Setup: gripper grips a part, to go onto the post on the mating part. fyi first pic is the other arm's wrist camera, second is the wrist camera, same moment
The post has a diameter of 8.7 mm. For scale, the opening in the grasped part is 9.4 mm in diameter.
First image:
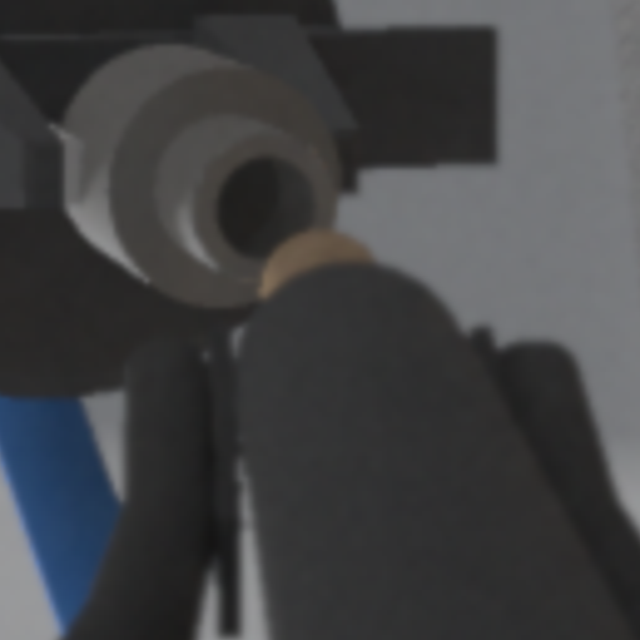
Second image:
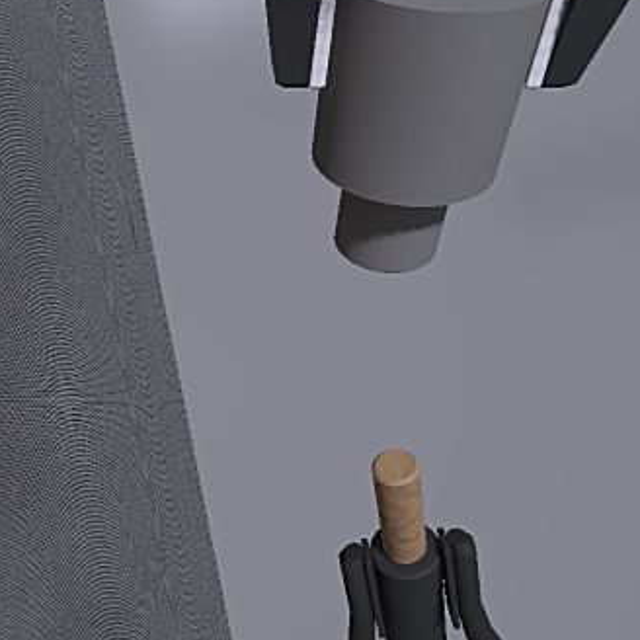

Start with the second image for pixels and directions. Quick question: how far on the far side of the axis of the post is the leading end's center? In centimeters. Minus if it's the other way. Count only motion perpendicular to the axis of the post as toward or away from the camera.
-0.25

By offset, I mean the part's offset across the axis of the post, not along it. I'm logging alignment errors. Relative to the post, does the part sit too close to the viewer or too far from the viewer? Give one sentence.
It sits too close to the viewer.

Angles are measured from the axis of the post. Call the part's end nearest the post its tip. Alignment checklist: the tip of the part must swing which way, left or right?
right

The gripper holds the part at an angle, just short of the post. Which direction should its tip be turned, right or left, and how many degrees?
Right, 15 degrees

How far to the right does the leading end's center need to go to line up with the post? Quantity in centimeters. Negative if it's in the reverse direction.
-0.20

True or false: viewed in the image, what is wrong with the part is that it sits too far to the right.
True
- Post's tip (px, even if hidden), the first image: [322, 289]
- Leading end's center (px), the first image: [266, 208]
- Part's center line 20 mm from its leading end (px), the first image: [204, 176]
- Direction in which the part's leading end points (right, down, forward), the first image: [0.25, 0.05, -0.97]
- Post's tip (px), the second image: [395, 465]
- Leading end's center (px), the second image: [384, 244]
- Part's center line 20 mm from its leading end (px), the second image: [414, 103]
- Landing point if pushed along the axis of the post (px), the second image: [407, 475]
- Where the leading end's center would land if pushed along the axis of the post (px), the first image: [297, 327]
